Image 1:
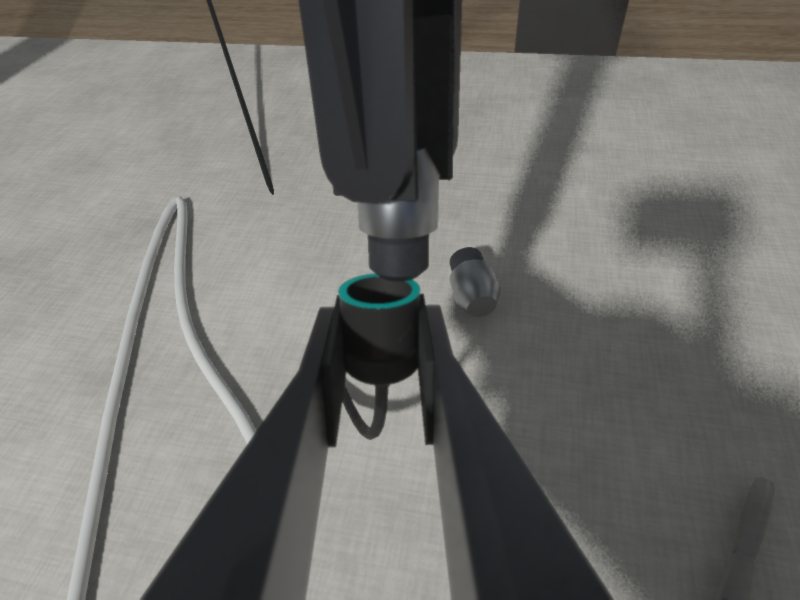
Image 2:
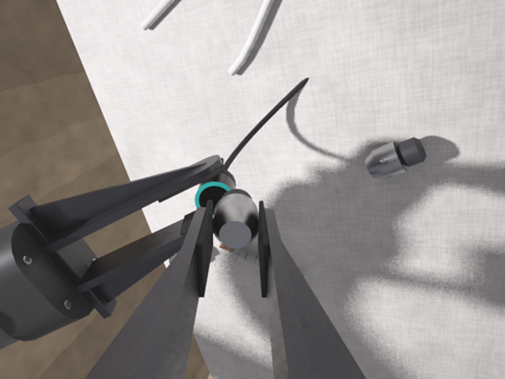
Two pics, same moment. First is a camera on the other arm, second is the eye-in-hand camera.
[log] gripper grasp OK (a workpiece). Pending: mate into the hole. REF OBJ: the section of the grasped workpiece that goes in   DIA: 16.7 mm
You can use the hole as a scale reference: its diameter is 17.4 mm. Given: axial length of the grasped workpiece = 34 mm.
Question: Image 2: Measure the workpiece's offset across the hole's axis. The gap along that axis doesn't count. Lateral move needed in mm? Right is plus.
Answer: -11.5 mm
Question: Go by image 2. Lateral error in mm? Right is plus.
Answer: 11.5 mm
